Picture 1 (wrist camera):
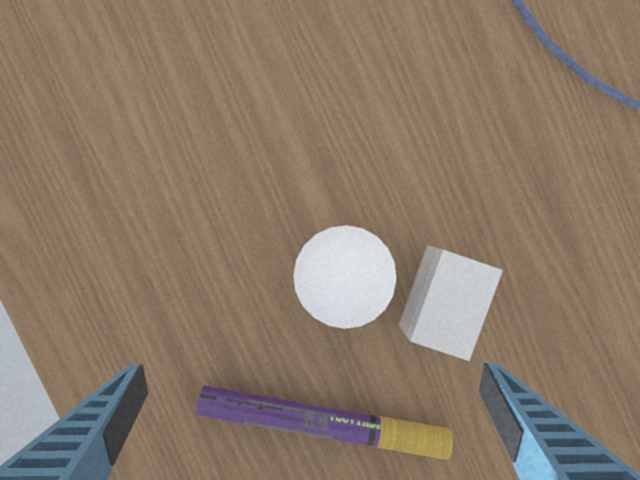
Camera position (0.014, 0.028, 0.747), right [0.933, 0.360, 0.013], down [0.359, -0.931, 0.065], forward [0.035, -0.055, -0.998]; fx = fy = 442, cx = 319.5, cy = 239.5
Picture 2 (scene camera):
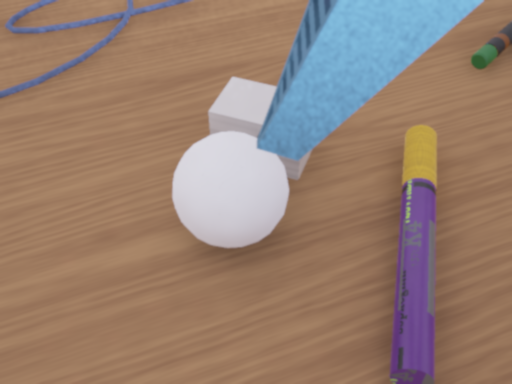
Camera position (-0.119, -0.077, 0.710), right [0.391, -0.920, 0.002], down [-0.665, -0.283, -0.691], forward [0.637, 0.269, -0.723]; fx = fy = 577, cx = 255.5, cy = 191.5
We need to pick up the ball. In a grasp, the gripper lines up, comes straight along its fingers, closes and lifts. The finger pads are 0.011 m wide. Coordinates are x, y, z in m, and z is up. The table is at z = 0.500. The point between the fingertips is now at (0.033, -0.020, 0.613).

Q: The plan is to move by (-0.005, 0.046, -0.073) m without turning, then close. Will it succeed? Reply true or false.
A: false

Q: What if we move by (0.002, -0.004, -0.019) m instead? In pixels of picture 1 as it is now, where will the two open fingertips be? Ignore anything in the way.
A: (167, 371) and (461, 369)

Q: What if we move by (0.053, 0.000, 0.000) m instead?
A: (305, 437) and (634, 435)

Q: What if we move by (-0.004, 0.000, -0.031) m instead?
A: (167, 344) and (440, 342)

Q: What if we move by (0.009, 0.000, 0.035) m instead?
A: (123, 450) and (573, 447)

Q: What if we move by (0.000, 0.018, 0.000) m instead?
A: (166, 324) and (503, 322)

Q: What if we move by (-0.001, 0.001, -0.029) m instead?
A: (174, 347) and (451, 346)

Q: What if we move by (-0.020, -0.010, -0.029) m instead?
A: (115, 354) and (393, 353)

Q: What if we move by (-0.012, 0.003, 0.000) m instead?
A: (111, 356) and (448, 354)
